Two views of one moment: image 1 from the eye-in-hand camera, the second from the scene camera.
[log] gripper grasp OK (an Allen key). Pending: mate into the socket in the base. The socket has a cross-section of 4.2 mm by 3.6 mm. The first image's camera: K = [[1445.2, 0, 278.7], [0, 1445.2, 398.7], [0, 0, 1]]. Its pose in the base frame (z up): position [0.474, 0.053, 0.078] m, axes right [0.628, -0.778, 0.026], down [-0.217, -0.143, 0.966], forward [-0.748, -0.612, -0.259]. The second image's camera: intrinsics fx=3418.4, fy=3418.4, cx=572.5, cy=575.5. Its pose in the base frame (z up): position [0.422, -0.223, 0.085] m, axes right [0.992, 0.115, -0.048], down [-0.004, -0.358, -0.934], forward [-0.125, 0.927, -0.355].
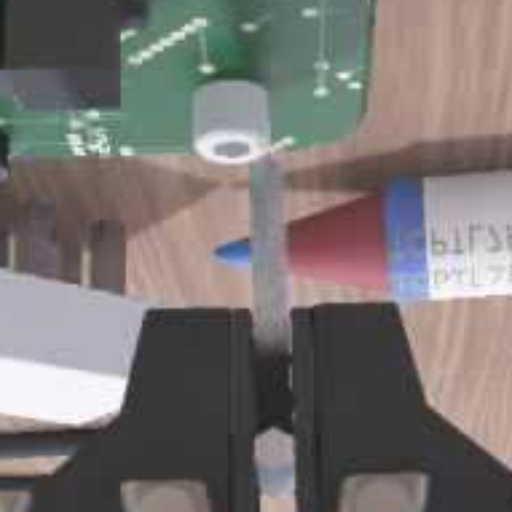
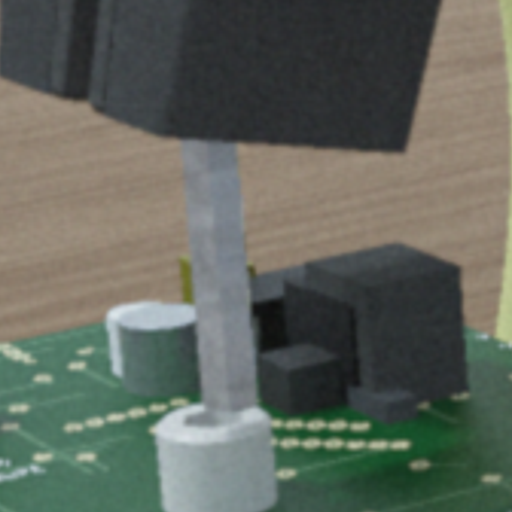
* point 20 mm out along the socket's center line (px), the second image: (184, 103)
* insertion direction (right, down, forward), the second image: [0.05, 0.93, 0.35]
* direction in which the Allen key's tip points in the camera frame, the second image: [0.04, 0.93, 0.36]
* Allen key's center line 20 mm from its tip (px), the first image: (273, 366)

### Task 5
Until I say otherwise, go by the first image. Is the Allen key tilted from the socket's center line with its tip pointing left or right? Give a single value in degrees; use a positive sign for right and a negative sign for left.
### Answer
-1
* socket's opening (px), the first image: (232, 149)
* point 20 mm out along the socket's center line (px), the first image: (235, 349)
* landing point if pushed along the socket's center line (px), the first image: (265, 149)
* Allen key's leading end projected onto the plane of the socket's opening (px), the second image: (233, 431)
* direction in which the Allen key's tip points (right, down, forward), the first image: [-0.03, -0.97, 0.26]
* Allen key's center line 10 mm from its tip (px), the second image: (217, 248)
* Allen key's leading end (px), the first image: (266, 165)
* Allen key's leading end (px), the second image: (231, 405)
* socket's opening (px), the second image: (212, 418)
